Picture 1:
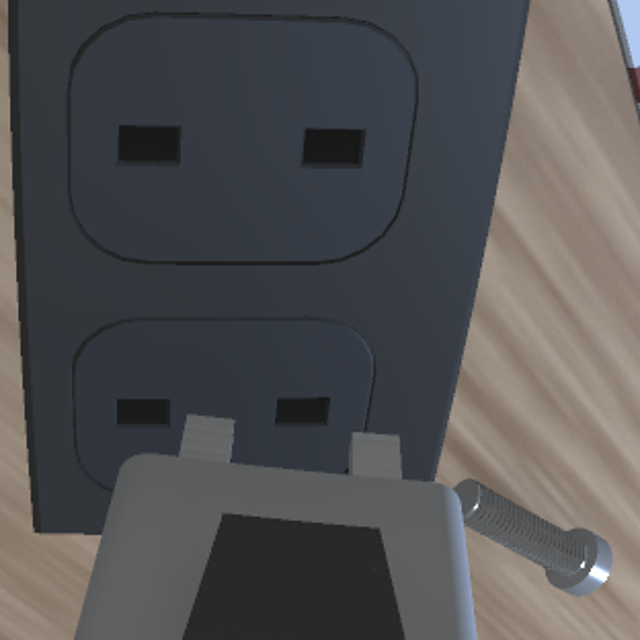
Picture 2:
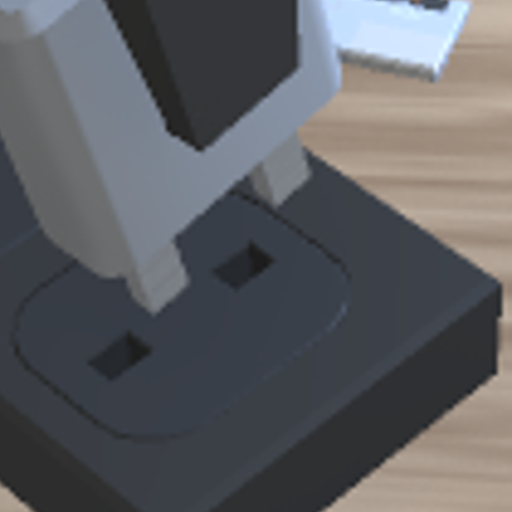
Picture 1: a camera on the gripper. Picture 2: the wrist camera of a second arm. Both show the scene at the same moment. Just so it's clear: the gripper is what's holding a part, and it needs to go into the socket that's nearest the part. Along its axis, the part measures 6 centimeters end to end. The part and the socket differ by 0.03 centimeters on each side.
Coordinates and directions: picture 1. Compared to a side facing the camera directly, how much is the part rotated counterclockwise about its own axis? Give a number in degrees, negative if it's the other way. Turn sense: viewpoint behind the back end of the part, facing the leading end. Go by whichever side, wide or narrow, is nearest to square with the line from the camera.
-3
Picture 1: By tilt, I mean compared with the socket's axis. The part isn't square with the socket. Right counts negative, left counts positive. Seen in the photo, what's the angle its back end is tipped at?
9°
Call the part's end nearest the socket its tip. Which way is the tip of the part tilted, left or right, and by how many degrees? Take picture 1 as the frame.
Right, 9 degrees
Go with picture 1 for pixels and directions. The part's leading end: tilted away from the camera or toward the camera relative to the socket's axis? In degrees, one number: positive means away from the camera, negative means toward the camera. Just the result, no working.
+6
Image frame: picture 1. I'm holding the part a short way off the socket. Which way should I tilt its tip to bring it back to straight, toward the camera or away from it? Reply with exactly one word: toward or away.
toward
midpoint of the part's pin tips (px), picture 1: [292, 435]
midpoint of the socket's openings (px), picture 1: [222, 413]
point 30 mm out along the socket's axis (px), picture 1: [241, 579]
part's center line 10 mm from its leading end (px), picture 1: [288, 483]
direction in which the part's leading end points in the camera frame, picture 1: [0.08, -0.34, 0.94]
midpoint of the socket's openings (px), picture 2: [180, 310]
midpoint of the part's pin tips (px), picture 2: [223, 240]
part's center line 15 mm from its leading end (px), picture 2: [196, 163]
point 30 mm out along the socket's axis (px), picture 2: [164, 139]
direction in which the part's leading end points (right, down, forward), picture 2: [0.24, 0.51, 0.82]
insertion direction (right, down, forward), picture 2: [0.07, 0.58, 0.81]
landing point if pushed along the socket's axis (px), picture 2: [225, 270]
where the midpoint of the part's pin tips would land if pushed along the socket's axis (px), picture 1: [286, 407]
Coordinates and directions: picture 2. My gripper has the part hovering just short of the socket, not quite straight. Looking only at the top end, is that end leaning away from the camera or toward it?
Toward the camera.
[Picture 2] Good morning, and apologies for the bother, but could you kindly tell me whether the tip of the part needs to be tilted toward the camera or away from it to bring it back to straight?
Toward
